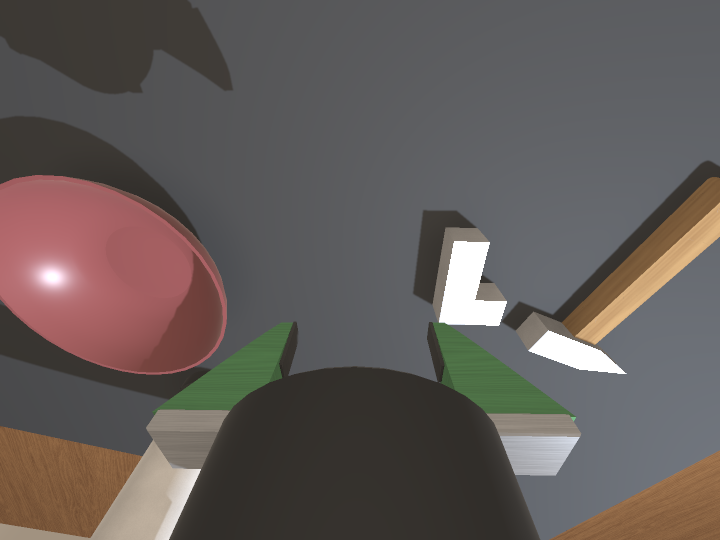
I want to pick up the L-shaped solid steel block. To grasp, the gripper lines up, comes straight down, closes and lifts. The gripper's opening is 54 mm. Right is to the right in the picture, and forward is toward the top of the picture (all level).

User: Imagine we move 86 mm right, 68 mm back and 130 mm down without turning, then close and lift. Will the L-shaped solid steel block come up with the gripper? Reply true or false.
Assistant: true
